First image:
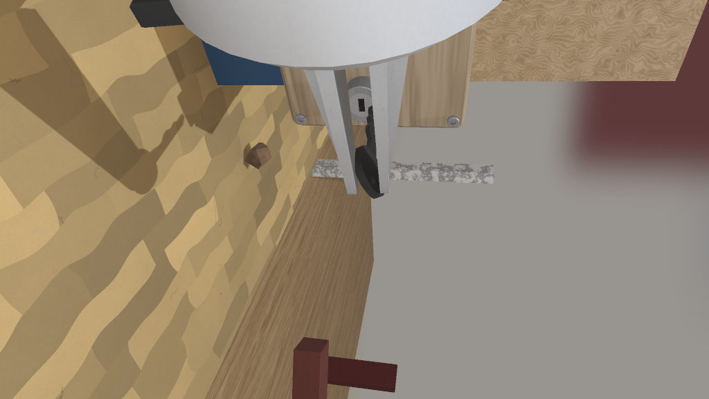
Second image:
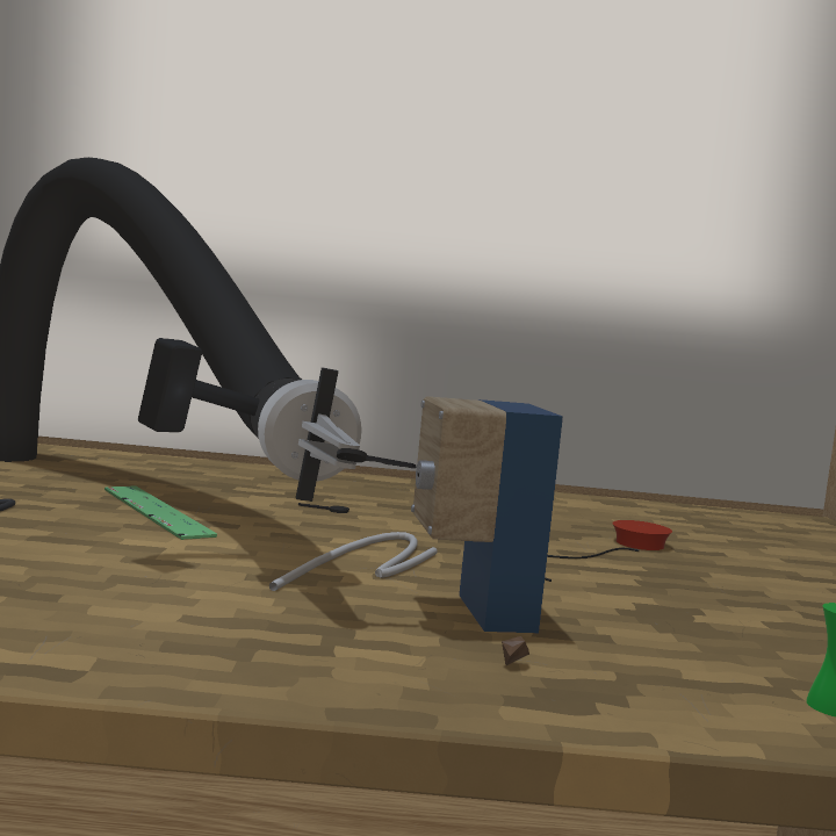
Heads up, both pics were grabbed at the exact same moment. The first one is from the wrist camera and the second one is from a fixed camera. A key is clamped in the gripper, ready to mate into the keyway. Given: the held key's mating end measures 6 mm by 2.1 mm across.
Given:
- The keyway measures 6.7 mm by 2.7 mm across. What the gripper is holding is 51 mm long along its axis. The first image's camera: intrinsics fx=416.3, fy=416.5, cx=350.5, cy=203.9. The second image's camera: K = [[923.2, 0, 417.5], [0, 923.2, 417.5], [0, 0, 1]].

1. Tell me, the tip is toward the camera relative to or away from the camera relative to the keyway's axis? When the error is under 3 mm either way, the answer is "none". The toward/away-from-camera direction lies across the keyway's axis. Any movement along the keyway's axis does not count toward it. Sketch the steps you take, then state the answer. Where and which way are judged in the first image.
The first image: tip at (371, 107), keyway at (361, 105)
The second image: tip at (415, 466), keyway at (418, 474)
Let g be the gap along the axis, d the offset away from the first image's camera, and s the offset to the right in the first image
s ≈ 4.6 mm
In the first image it looks -0.1 mm out along the axis: 0.57 g + 0.82 d - 0.02 s = -0.1
In the second image it looks 1.9 mm out along the axis: 0.98 g - 0.17 d - 0.08 s = 1.9
Solving: g = 2.1 mm, d = -1.4 mm
So: none

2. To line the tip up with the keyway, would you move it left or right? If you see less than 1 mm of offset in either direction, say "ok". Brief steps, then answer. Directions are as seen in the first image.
Tip at (371, 107), keyway at (361, 105)
Gap along the axis ≈ 2.1 mm
Pushed straight in, it lands at (372, 105)
Its miss has a component of 10.4 px right
Scale that way ≈ 2.26 px/mm
Offset = 10.4 / 2.26 = 4.6 mm
So: Left

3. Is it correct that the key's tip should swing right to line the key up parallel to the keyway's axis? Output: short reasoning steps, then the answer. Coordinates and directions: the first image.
Tip at (371, 107)
50 mm back along its center line: (369, 187)
If it were straight, that would be at (353, 187)
The difference has a component of 14.9 px right
At about 2.8 px/mm, that's 14.9 / 2.8 = 5.3 mm
Its back end leans asin(5.3 / 50) = 6° that way, so its tip points left
So: Yes

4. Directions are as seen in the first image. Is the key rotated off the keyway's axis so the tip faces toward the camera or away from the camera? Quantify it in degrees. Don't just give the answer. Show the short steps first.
If it were straight, the key would be seen about 35° from end-on
It's seen about 33° from end-on
Its back end leans 35 - 33 = 2° toward the camera, so its tip points away from the camera
So: Away, 2°

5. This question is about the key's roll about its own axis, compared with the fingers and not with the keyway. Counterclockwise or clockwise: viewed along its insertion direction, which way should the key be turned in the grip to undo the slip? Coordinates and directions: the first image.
It should be turned clockwise in the grip.

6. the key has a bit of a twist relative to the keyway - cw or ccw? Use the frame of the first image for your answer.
ccw
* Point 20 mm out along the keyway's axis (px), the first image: (354, 132)
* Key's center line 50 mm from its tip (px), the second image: (339, 453)
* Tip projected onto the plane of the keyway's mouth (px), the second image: (418, 467)

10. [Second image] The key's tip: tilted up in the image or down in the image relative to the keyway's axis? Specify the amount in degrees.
Down, 6°
